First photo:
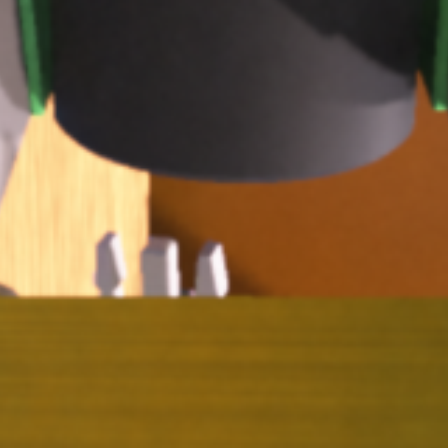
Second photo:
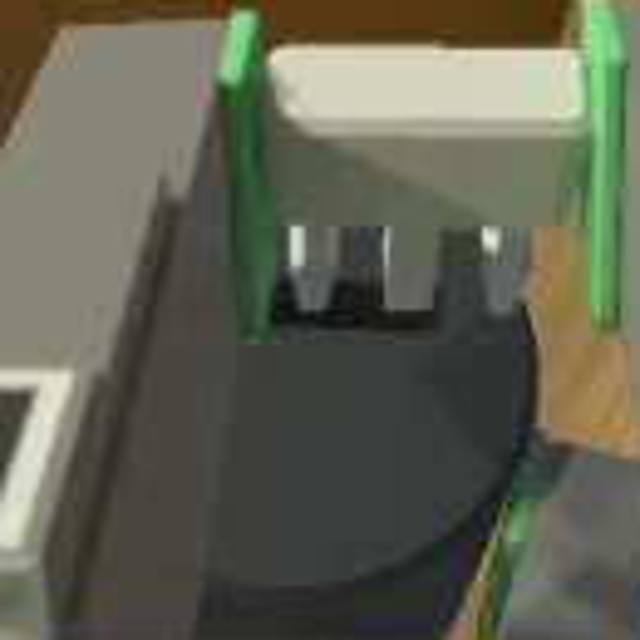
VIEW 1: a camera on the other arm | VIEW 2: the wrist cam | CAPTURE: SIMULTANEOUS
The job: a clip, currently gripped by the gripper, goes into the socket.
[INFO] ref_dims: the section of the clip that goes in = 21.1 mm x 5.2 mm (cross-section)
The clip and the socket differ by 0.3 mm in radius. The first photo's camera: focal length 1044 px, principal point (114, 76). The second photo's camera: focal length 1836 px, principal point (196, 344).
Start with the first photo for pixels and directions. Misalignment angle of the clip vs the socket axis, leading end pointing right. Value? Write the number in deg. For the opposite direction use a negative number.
-3
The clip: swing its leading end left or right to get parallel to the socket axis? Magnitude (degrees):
Right, 3°
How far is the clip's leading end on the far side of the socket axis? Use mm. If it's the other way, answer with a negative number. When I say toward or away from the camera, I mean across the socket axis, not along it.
-7.6
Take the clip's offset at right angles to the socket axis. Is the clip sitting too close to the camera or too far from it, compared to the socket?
Too close
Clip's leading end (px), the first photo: (157, 243)
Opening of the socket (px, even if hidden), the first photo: (203, 100)
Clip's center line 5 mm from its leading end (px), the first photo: (159, 272)
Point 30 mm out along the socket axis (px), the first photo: (201, 272)
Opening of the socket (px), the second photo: (338, 305)
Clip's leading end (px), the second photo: (406, 287)
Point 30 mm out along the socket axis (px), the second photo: (365, 145)
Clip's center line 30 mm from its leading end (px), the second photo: (426, 96)
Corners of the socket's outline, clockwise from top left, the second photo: (235, 276), (442, 285), (443, 333), (233, 324)
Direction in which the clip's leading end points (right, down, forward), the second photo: [0.05, 0.46, 0.89]
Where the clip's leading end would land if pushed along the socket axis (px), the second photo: (383, 387)
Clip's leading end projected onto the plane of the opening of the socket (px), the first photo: (157, 116)
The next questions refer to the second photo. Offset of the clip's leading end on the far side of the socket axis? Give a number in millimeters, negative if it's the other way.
-8.4
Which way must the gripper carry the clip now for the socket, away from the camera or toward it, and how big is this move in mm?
Away from the camera, 8.4 mm.
